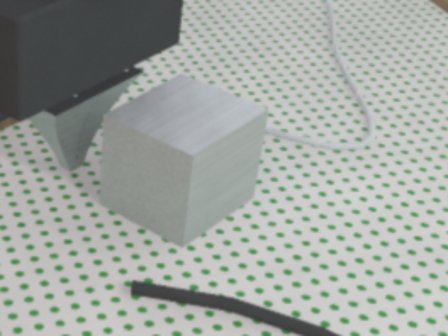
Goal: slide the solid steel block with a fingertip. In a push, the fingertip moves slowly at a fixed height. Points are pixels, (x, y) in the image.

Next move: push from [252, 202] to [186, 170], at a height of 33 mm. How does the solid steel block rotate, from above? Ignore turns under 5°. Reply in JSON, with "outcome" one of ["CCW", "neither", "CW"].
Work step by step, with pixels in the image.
In the image, it goes mostly left.
The center of mass is at [181, 157]. Projected to the push's height, it's at [183, 140].
The push's line passes below the center of mass.
Pushing left, below the center of mass, turns it clockwise.
Answer: {"outcome": "CW"}
